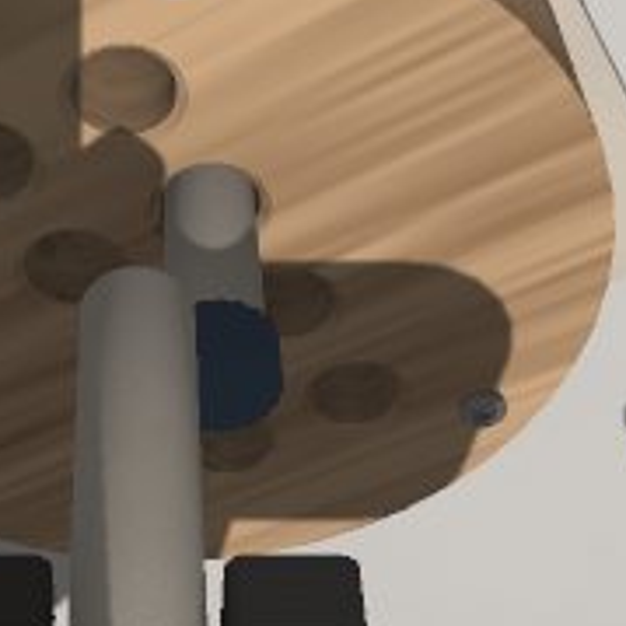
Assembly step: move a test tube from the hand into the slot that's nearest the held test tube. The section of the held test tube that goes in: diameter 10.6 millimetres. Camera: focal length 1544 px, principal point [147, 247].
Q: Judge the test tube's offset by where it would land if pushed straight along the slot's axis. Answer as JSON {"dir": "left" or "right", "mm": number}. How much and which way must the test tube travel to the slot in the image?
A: {"dir": "left", "mm": 2}
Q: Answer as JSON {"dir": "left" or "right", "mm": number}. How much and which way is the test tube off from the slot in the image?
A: {"dir": "right", "mm": 2}
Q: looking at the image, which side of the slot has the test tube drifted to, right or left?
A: right
